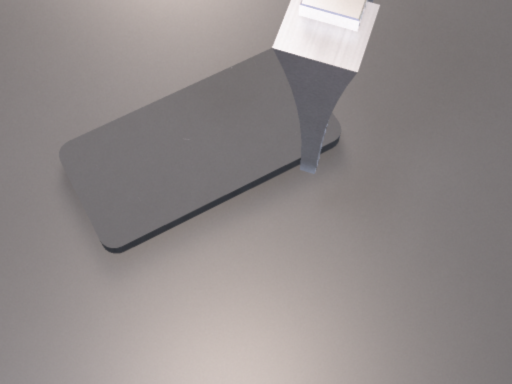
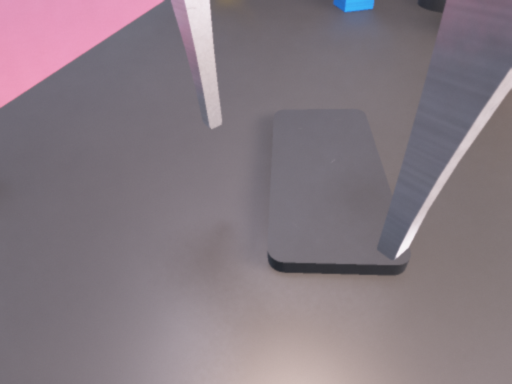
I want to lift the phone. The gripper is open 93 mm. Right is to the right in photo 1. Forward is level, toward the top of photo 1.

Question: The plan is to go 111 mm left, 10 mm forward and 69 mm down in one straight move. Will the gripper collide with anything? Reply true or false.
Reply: true
